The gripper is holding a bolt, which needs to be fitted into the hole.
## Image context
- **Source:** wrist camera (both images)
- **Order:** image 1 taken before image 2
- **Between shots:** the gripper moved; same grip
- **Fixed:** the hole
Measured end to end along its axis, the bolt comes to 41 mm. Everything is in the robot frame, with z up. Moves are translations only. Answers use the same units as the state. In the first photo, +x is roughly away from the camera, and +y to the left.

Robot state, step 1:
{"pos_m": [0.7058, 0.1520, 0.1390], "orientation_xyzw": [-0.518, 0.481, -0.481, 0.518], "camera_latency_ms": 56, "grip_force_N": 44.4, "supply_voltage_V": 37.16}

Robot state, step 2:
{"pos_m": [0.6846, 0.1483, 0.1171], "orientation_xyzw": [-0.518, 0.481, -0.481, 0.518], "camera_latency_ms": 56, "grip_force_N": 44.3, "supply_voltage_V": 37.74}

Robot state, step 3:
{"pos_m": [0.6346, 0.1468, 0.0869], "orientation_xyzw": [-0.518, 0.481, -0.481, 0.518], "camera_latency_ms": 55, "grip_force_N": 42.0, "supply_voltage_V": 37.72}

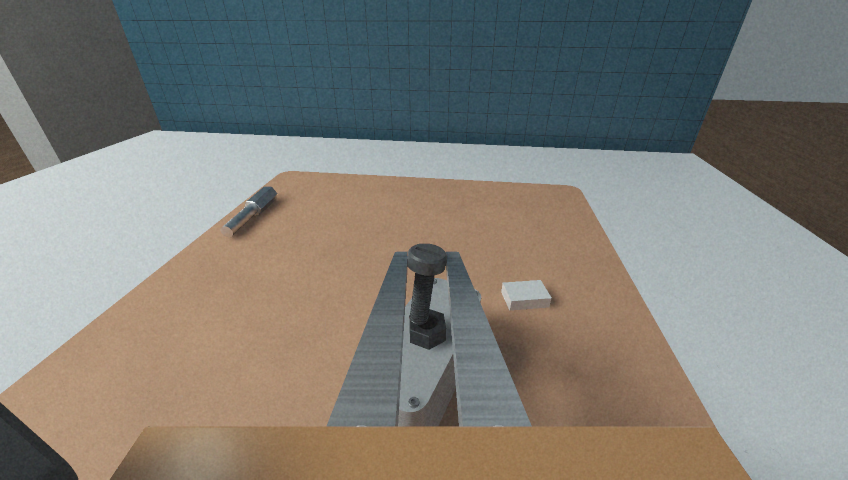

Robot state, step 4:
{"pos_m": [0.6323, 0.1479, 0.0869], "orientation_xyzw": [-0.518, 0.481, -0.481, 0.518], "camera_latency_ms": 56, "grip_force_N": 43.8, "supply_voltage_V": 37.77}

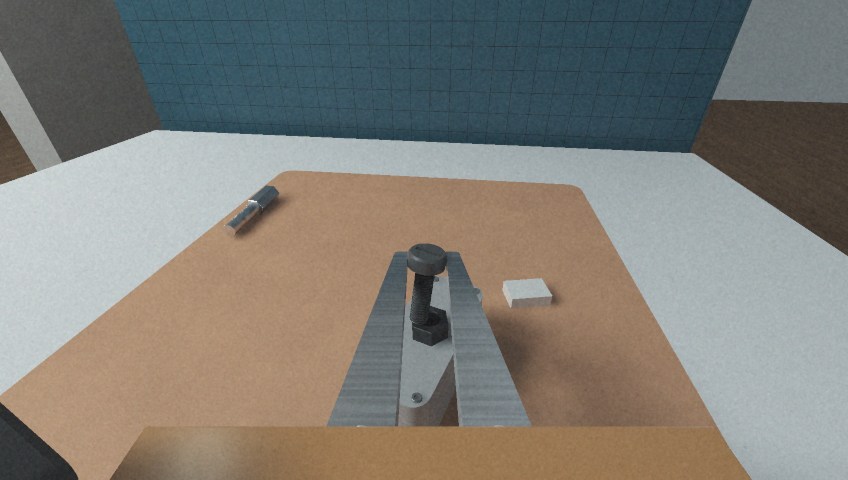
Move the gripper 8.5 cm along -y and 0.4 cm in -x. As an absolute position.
[0.6283, 0.0629, 0.0869]
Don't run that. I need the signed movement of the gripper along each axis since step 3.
[-0.0023, 0.0011, 0.0000]
